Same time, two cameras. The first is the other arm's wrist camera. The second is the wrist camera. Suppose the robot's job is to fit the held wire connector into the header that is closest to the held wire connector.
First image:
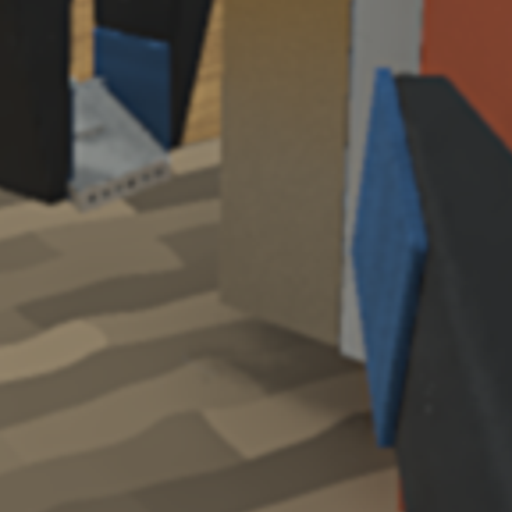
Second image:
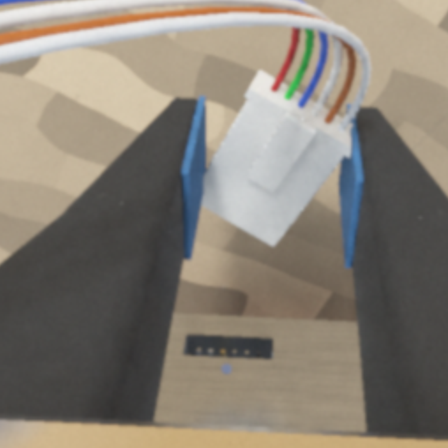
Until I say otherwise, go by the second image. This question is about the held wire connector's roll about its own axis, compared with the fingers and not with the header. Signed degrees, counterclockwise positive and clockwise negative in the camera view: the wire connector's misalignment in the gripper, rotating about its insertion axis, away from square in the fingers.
-15.8°

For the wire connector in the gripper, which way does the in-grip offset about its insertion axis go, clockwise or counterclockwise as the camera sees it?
clockwise

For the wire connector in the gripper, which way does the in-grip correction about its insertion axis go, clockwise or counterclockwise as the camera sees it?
counterclockwise

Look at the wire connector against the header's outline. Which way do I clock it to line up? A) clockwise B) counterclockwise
B

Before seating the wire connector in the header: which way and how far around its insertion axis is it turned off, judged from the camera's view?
clockwise 13.6°

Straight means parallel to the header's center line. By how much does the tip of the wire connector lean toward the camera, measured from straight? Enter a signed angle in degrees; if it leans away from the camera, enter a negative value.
-12.4°

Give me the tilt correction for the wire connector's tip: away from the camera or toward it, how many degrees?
Toward the camera, 12.4°

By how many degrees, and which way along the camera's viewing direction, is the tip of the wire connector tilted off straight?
12.4° away from the camera

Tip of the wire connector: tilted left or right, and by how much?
Left by 22.0°

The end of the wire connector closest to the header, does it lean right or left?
It leans left.

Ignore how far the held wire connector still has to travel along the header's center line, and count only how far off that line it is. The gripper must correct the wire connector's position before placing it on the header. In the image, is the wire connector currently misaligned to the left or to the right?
To the right

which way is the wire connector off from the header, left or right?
right

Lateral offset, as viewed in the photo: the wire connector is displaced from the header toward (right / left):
Right

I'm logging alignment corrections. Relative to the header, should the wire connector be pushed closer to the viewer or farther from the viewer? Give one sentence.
It should be pushed closer to the viewer.

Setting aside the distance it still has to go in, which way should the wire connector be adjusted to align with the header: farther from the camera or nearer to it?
Nearer

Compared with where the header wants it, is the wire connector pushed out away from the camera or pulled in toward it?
Pushed out
